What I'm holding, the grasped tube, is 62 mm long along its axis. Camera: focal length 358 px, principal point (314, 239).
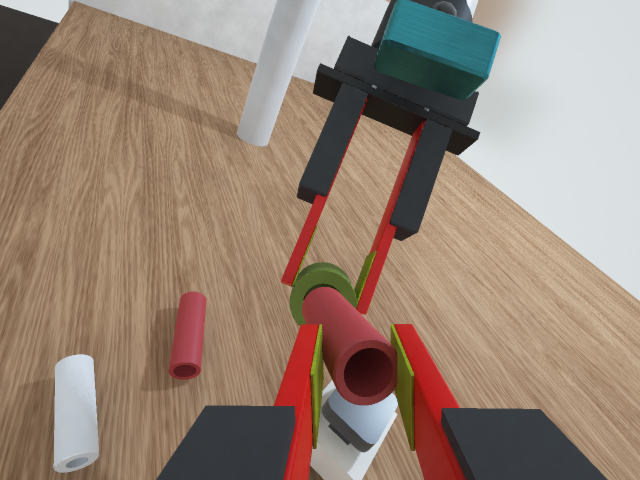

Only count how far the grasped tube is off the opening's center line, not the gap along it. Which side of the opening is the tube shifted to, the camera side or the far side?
The camera side, 3.6 mm.
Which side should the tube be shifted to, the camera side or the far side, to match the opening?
The far side, 3.6 mm.
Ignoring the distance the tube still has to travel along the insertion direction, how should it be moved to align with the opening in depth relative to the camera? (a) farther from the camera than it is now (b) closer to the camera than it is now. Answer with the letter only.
a
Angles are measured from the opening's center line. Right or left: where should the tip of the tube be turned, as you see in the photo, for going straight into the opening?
right
